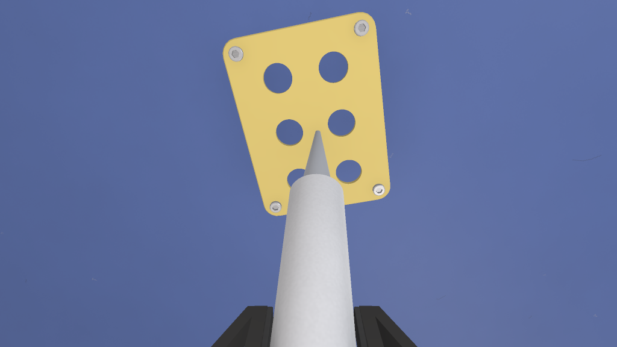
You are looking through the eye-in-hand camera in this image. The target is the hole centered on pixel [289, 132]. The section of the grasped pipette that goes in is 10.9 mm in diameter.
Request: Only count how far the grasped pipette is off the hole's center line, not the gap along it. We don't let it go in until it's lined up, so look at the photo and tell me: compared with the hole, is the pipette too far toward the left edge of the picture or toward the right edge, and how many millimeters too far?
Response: Toward the right edge, 12 mm
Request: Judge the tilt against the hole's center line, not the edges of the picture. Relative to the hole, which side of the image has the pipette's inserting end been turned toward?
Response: Right
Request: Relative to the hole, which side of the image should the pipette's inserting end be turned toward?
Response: Left
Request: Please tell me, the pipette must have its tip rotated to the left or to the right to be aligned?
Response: To the left.
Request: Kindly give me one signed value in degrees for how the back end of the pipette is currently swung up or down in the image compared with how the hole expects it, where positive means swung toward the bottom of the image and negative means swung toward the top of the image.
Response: +16.9°
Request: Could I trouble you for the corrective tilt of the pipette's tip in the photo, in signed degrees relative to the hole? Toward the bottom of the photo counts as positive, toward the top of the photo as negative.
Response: +16.9°
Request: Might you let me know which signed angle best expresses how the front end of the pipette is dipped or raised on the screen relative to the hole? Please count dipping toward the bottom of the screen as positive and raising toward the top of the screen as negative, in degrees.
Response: -16.9°
